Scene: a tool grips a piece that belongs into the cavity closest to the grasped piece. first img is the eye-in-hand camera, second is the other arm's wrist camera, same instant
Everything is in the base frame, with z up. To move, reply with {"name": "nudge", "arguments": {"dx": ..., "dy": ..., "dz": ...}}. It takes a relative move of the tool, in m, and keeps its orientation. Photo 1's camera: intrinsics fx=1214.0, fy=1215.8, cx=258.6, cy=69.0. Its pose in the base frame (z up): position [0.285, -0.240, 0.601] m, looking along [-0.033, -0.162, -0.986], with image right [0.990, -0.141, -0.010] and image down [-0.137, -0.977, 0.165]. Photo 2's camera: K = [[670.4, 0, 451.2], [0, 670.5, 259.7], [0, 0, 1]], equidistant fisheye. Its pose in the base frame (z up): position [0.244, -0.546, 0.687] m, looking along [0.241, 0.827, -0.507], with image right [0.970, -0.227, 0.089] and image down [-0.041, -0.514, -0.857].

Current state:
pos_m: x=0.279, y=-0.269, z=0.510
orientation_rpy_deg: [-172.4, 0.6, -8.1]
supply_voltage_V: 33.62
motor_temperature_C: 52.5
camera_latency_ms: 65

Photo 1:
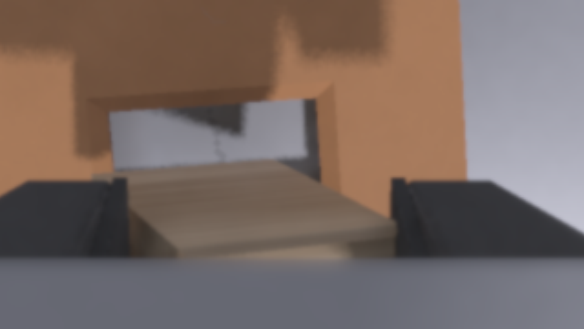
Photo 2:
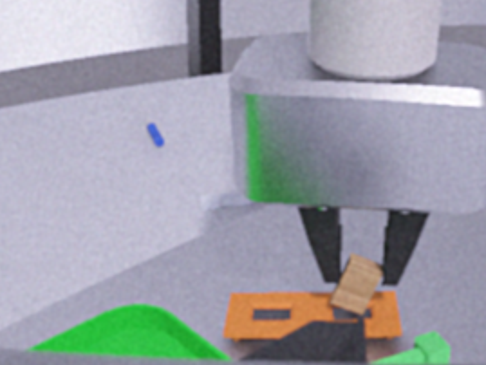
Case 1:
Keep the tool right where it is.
{"name": "nudge", "arguments": {"dx": 0.000, "dy": 0.000, "dz": 0.000}}
